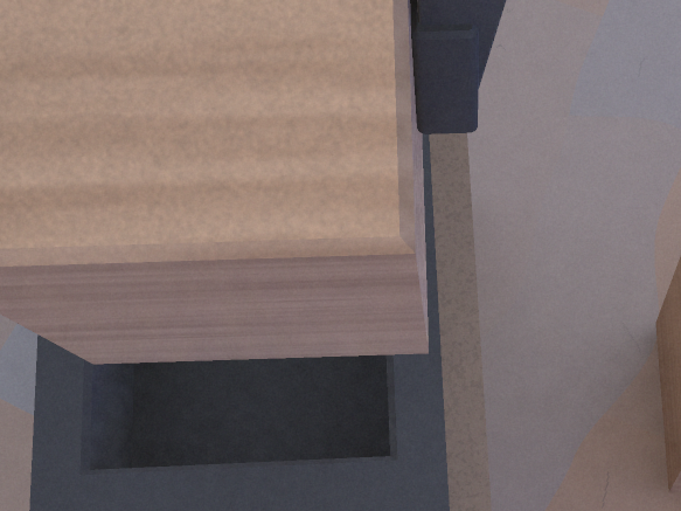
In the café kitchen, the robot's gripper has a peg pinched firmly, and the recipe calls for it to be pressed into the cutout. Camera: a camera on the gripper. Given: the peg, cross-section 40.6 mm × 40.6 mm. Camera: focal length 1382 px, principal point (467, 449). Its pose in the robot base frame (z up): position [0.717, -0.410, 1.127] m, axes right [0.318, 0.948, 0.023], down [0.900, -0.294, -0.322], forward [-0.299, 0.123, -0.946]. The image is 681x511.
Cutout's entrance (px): (239, 322)
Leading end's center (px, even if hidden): (259, 196)
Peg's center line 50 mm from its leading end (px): (177, 45)
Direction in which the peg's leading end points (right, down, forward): [-0.01, 0.08, 1.00]
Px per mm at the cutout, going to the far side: 6.5
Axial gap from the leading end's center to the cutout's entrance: 27.8 mm
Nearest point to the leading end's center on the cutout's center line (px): (208, 229)
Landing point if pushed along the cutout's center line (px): (282, 293)
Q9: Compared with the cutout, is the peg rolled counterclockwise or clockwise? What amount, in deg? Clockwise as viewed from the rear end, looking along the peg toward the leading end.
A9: Clockwise, 1°
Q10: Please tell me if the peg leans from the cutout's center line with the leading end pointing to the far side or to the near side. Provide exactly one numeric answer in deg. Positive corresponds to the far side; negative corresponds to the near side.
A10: +13
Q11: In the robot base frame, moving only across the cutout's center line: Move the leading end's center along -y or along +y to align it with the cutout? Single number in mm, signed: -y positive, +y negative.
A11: +7.1
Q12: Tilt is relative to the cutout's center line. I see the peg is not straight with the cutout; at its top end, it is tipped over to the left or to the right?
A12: It is tipped to the left.
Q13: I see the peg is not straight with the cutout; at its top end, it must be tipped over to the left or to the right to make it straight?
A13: It must be tipped to the right.
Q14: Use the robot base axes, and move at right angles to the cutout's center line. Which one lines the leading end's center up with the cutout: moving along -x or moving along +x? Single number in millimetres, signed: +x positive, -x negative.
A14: +2.5
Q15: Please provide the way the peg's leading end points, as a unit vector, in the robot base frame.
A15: [-0.23, 0.09, -0.97]
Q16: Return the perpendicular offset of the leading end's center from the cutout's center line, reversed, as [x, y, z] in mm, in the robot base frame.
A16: [2.5, -7.1, 0.0]
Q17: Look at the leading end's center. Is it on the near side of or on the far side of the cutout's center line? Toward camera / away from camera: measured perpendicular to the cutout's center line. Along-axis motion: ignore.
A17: Far side
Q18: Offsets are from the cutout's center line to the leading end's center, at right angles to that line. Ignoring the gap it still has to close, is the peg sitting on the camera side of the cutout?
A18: No
